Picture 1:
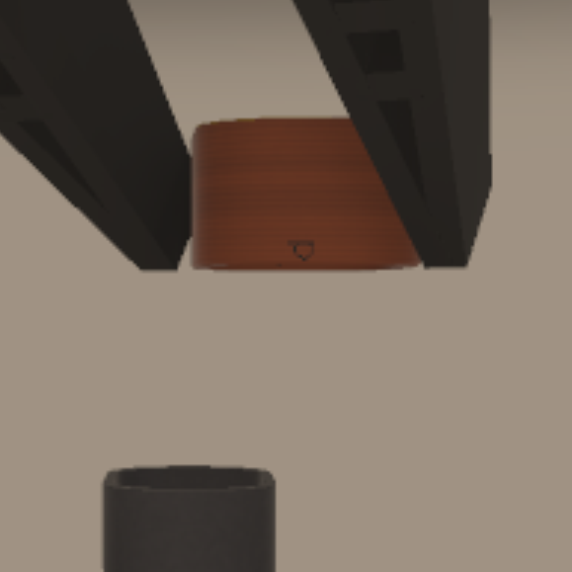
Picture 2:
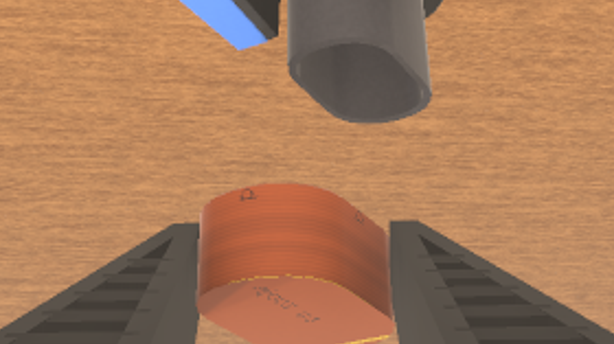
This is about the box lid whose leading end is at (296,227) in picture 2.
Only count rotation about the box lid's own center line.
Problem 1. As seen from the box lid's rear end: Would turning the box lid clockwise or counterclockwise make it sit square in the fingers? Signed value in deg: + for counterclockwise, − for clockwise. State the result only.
-30

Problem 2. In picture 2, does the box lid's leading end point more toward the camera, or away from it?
Away

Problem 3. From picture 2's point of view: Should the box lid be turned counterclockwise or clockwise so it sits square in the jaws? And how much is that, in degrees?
30° clockwise
